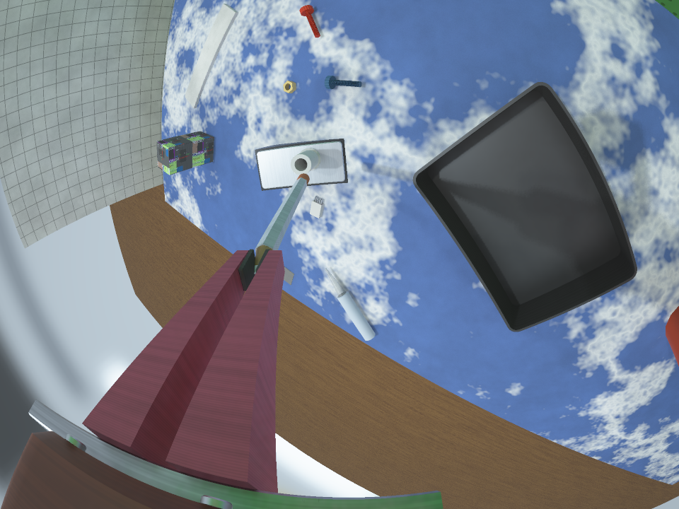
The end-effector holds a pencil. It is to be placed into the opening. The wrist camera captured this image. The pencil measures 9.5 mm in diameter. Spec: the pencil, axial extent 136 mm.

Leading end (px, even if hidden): (304,178)
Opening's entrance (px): (300,164)
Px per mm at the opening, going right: 1.0
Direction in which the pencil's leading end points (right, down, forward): [0.00, -0.51, 0.86]
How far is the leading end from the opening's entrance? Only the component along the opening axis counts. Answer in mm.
Hard to tell from this far: roughly 26 to 54 mm. A closer look would help.
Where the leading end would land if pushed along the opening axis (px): (311,171)
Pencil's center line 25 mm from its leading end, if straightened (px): (296,185)
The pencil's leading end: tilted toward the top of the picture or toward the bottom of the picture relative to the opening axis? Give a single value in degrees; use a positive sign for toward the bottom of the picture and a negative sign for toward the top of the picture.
-4
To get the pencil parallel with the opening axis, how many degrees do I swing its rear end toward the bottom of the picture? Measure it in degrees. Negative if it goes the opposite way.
-4
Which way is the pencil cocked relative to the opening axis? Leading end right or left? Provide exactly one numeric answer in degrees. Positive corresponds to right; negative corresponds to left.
-5
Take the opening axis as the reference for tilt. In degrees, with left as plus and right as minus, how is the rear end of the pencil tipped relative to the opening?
-5°
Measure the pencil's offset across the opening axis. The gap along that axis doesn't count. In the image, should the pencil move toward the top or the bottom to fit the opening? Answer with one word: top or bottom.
top
